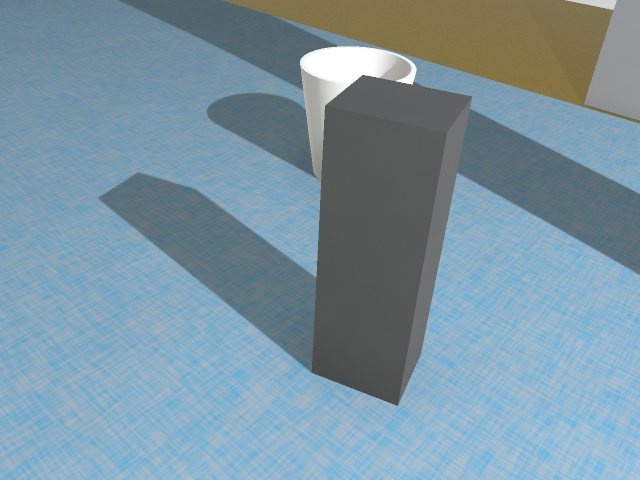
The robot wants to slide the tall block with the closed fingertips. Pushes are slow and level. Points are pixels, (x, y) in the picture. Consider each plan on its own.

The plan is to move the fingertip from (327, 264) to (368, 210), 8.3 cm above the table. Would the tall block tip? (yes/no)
yes

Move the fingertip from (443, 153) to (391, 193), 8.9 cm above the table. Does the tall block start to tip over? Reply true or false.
true
